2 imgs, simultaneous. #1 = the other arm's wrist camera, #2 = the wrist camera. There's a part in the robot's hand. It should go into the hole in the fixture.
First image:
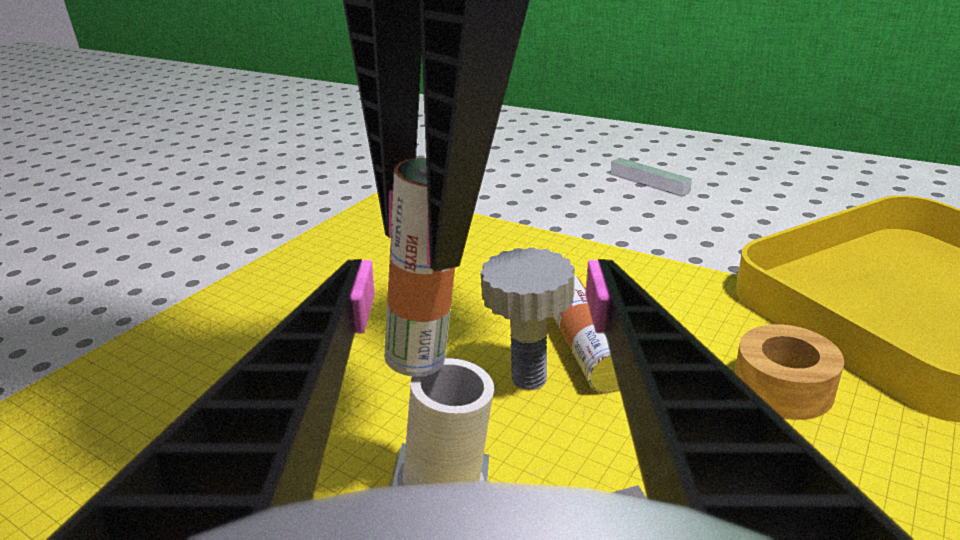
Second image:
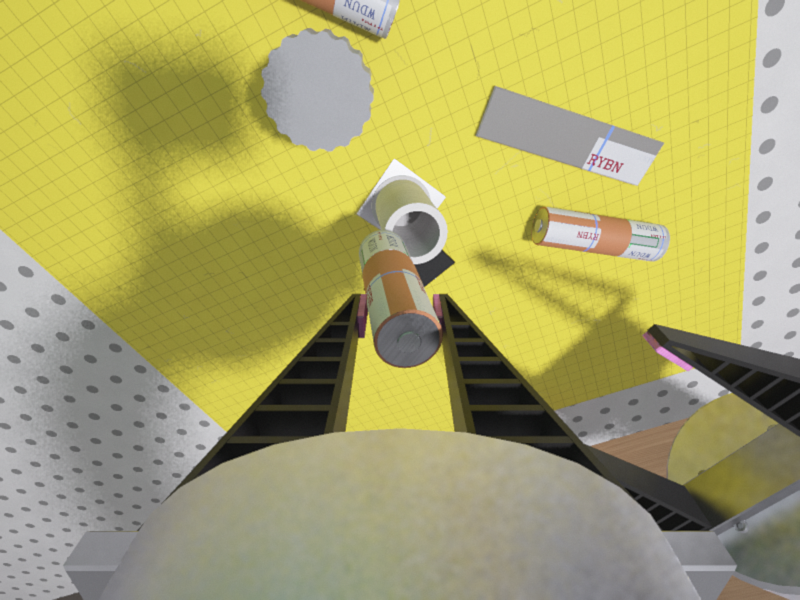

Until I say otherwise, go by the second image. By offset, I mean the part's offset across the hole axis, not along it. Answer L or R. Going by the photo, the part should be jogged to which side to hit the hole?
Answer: R
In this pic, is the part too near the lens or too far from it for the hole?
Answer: Too far
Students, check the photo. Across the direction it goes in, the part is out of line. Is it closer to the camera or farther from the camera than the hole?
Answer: Farther
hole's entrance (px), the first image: (452, 384)
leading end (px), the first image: (414, 357)
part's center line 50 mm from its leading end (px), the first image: (425, 230)
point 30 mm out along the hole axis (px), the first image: (461, 311)
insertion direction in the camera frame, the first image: [-0.11, 0.86, 0.50]
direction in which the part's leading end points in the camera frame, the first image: [-0.11, 0.85, 0.51]
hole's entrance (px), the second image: (416, 234)
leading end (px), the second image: (382, 252)
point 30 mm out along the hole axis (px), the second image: (429, 261)
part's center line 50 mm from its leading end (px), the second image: (399, 307)
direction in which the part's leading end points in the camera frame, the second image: [-0.15, -0.47, 0.87]
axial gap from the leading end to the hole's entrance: 2.5 mm
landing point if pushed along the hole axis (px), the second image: (382, 250)
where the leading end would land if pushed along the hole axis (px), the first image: (414, 363)
